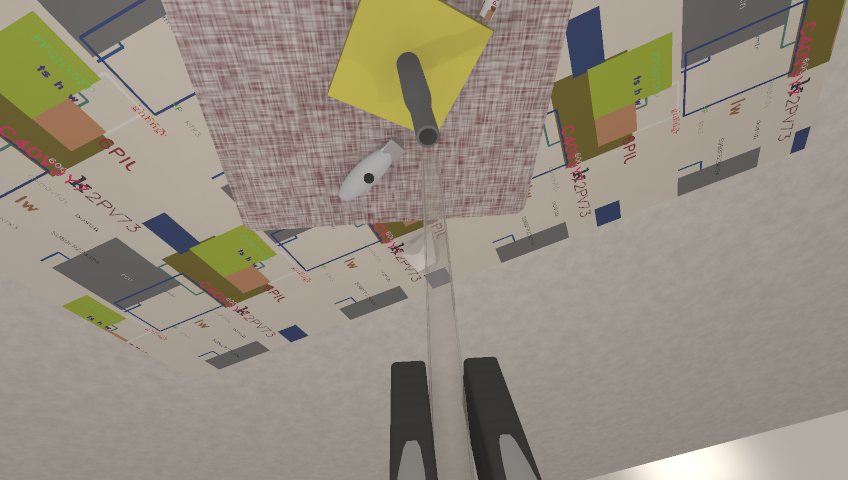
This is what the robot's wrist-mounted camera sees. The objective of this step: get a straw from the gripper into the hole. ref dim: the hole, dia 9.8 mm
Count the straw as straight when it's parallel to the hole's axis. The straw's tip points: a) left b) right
b
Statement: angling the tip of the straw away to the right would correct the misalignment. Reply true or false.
false
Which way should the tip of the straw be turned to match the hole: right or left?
Left
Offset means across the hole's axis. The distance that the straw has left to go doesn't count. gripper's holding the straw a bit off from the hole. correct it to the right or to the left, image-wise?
to the right
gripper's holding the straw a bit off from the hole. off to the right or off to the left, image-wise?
to the left
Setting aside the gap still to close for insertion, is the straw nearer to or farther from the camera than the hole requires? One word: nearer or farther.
farther
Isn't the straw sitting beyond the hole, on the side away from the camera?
Yes
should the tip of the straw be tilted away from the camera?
no
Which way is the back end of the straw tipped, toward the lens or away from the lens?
Toward the lens
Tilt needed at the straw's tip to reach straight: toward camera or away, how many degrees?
Toward, 5°
